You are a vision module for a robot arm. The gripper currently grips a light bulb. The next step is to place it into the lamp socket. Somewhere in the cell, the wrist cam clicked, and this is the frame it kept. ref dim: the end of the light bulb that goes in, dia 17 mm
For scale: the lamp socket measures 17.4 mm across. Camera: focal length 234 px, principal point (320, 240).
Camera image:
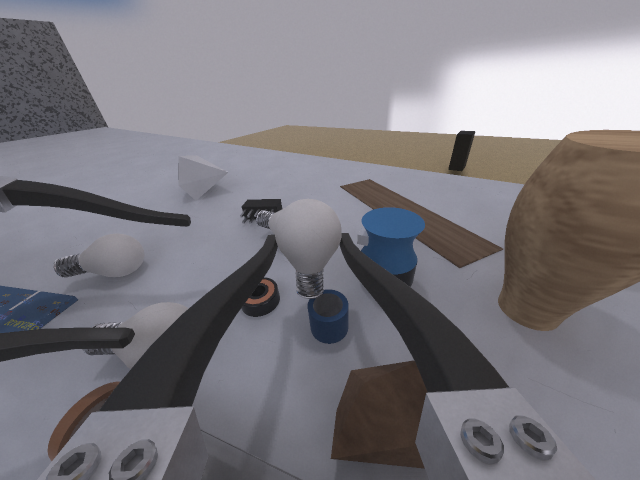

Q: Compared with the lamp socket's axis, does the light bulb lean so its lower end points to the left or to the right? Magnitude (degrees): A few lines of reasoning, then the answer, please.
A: Lower end at (310, 291)
50 mm back along its center line: (308, 212)
If it were straight, that would be at (300, 220)
The difference has a component of 7.4 px to the right
At about 1.94 px/mm, that's 7.4 / 1.94 = 3.8 mm
Its tail end leans asin(3.8 / 50) = 4° that way, so its lower end points to the left
Answer: left, 4 deg
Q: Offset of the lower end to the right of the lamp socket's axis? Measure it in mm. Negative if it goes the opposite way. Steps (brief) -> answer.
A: Lower end at (310, 291), lamp socket at (327, 304)
Gap along the axis ≈ 1.9 mm
Pushed straight in, it lands at (310, 293)
Its miss has a component of 16.4 px to the left
Scale that way ≈ 1.66 px/mm
Offset = 16.4 / 1.66 = 9.9 mm
Answer: -9.9
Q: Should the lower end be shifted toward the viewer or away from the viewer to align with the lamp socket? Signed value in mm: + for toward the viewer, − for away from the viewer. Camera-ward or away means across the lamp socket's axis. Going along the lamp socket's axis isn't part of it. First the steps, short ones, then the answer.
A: Lower end at (310, 291), lamp socket at (327, 304)
Gap along the axis ≈ 1.9 mm
Pushed straight in, it lands at (310, 293)
Its miss has a component of 12.7 px away from the viewer
Scale that way ≈ 1.28 px/mm
Offset = 12.7 / 1.28 = 9.9 mm
Answer: 9.9
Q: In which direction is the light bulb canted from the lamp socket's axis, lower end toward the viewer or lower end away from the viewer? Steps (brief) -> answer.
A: If it were straight, the light bulb would be seen about 44° from end-on
It's seen about 57° from end-on
Its tail end leans 57 - 44 = 13° away from the viewer, so its lower end points toward the viewer
Answer: toward
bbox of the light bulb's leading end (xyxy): [297, 284, 322, 298]
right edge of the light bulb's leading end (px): (322, 291)
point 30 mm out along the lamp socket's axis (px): (325, 265)
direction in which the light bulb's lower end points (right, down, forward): [0.01, 0.93, 0.36]
